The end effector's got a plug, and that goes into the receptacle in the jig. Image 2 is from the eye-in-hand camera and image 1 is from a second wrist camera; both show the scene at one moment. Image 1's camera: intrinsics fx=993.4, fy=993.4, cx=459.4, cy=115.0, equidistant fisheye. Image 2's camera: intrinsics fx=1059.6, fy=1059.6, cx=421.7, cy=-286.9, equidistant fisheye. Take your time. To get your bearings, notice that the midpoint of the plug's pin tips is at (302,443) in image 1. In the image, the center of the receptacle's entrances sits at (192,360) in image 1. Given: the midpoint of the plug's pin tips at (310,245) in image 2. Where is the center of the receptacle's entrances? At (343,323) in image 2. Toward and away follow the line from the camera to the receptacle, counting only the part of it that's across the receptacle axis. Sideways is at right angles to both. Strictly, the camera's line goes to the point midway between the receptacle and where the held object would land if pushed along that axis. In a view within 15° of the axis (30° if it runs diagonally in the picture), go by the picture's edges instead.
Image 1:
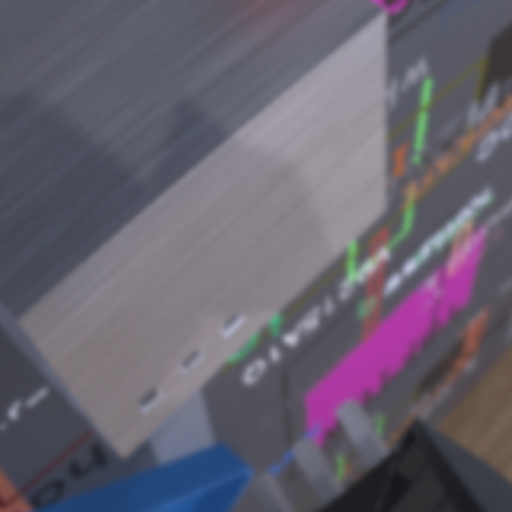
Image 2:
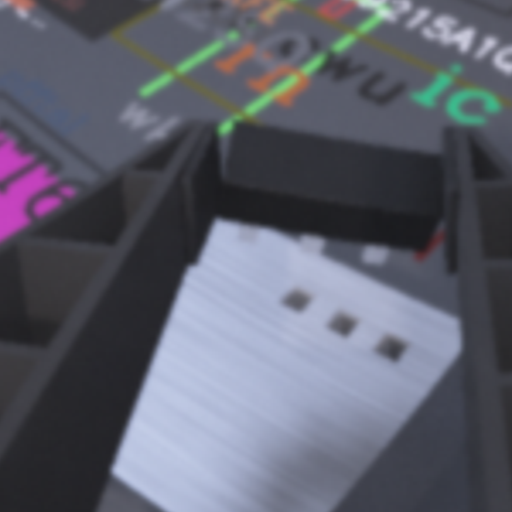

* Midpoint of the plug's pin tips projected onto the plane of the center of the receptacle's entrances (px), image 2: (320,339)
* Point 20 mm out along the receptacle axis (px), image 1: (260,423)
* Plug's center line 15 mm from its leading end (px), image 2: (323,207)
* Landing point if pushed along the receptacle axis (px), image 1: (192,344)
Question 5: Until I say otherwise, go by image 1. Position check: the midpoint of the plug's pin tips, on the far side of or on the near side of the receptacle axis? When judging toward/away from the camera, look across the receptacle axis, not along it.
Near side
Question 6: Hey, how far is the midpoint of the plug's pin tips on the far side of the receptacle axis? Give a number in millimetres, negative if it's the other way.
-6
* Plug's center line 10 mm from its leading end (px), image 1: (327,486)
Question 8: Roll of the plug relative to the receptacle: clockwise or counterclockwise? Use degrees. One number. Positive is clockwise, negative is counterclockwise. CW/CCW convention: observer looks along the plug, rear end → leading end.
-31.7
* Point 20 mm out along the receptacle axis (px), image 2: (338,264)
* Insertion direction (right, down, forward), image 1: [-0.77, -0.54, 0.34]
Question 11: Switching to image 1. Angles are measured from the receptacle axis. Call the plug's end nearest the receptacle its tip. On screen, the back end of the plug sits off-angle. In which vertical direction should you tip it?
Up
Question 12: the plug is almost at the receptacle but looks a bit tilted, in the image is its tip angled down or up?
its tip is angled up.
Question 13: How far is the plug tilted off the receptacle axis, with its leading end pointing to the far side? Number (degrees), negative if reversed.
7.0
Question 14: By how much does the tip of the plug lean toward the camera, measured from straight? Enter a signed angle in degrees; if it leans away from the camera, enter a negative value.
-7.0°
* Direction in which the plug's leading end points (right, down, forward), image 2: [-0.23, 0.82, 0.53]
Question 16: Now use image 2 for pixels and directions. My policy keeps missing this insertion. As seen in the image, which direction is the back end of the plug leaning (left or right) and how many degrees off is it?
Right, 11.4 degrees
